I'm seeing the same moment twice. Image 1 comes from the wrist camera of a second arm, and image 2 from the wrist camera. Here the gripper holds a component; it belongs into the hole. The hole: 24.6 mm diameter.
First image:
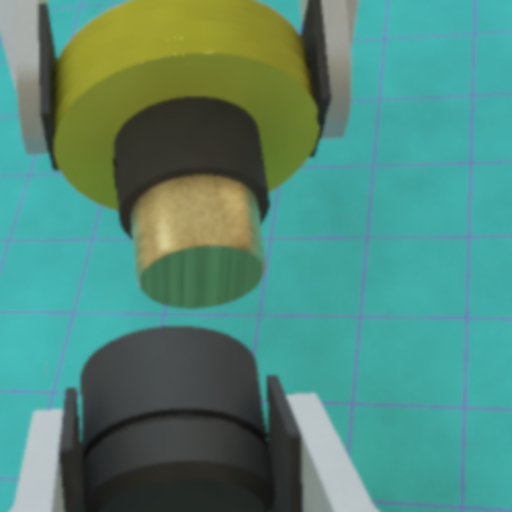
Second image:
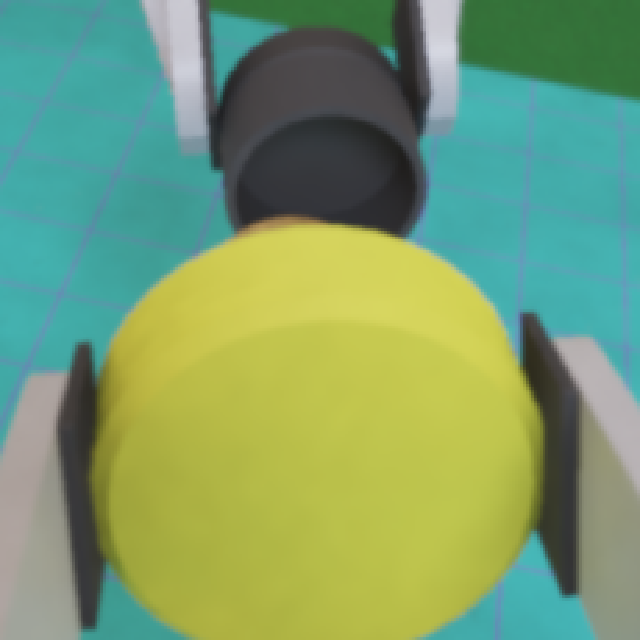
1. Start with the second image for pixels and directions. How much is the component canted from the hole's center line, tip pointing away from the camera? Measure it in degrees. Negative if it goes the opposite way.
7

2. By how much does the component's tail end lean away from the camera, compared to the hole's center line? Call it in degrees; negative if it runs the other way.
-7

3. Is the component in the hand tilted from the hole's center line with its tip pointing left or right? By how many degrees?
1° left

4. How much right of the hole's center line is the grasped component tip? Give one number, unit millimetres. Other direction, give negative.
-6.8

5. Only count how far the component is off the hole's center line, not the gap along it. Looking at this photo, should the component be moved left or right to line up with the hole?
It should be moved right.
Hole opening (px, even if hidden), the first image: (168, 376)
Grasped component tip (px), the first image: (201, 278)
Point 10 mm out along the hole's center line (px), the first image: (164, 324)
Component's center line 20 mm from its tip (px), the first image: (190, 179)
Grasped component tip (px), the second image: (287, 290)
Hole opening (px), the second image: (326, 194)
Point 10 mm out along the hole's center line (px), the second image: (333, 237)
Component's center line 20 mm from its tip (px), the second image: (301, 377)
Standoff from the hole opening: 19.4 mm
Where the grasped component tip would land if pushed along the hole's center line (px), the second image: (276, 203)
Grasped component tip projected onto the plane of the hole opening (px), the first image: (212, 377)
